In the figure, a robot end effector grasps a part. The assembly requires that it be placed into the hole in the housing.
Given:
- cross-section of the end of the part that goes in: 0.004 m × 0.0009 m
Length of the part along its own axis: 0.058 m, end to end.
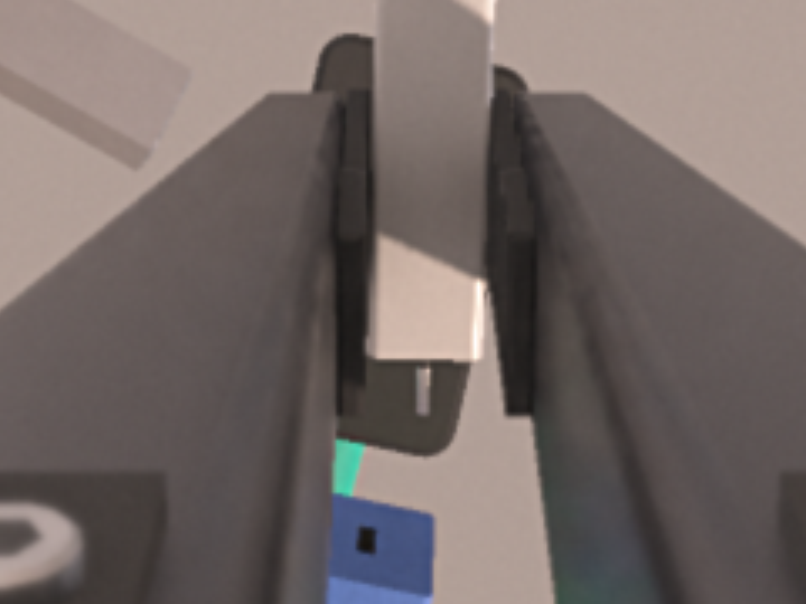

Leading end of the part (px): (422, 405)
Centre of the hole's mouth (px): (366, 540)
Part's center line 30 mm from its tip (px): (431, 65)
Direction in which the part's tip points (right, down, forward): [-0.02, 0.97, 0.25]
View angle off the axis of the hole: 62.6°
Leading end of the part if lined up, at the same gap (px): (391, 437)
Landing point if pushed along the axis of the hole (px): (398, 504)

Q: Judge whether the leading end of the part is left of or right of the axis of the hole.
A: Right

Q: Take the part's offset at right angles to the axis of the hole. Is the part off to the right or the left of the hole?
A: It's off to the right.

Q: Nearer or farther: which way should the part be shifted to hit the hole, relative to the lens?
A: Nearer

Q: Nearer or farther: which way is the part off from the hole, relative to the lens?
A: Farther

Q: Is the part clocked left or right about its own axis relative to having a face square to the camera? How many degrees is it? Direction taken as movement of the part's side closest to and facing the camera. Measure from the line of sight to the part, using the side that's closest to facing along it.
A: Can't tell exactly from this view: somewhere between 2.0° left and 31.0° right. I'd look again from closer, or from another side.

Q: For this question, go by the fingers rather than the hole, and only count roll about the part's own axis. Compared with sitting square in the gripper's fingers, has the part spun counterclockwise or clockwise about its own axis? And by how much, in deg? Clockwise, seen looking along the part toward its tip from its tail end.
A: Can't tell exactly from this view: probably between 17.0° clockwise and 17.0° counterclockwise. I'd look again from closer, or from another side.

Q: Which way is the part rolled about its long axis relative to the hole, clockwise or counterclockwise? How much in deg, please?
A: Hard to tell from this view: somewhere between 24.0° clockwise and 10.0° counterclockwise. I'd look again from closer, or from another side.

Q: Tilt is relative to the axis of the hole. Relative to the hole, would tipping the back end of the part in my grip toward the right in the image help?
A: Yes

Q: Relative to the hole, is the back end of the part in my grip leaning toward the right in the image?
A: No
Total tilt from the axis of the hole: 11.4°
